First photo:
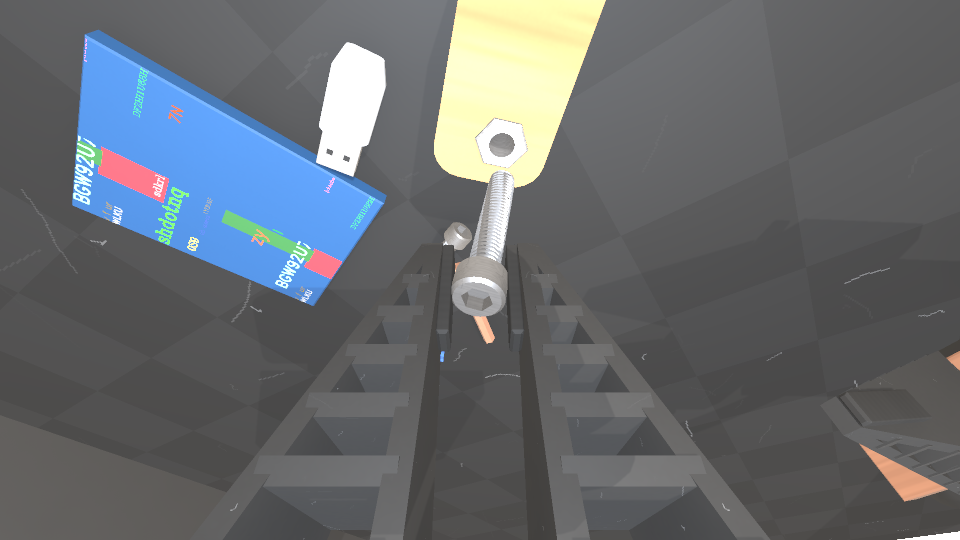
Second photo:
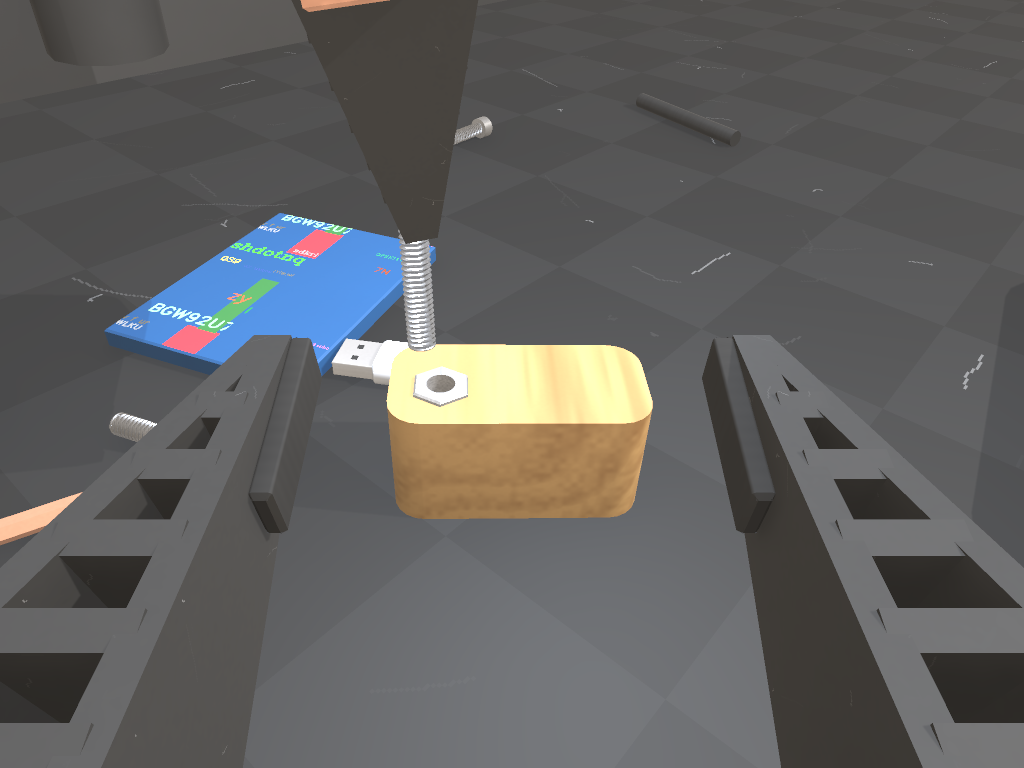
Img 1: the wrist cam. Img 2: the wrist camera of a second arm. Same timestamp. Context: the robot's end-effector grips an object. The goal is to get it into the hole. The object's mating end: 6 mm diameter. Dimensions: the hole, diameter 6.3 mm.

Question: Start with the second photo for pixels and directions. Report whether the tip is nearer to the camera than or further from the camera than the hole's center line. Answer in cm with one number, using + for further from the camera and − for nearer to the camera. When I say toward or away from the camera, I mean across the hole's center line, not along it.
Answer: 0.0
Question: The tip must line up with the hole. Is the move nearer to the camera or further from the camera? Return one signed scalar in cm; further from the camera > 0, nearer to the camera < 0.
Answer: 0.0
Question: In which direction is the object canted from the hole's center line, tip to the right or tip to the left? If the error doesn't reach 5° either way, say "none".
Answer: none
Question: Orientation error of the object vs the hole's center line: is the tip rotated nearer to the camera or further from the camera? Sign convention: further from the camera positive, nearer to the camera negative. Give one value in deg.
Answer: -8
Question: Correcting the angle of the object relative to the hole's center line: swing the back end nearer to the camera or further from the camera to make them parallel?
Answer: nearer
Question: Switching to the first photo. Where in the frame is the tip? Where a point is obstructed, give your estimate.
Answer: [502, 180]
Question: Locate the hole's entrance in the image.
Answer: [501, 145]
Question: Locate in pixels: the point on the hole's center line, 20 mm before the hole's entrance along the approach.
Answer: [505, 188]
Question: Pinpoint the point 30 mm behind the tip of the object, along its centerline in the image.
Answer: [484, 266]
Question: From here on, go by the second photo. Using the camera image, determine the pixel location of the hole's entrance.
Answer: [440, 383]
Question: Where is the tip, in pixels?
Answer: [422, 345]
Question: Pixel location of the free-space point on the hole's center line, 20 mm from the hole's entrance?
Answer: [438, 305]
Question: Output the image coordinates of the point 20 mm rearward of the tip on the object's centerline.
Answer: [415, 254]
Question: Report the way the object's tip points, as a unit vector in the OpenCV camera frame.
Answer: [0.01, 0.87, 0.50]
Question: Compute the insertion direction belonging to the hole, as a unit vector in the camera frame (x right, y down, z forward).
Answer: [-0.03, 0.79, 0.62]
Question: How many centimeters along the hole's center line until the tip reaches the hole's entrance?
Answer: 1.1 cm
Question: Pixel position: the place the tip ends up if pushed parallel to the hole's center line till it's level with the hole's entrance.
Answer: [424, 385]
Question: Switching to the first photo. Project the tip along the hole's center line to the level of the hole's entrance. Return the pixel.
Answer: [500, 159]
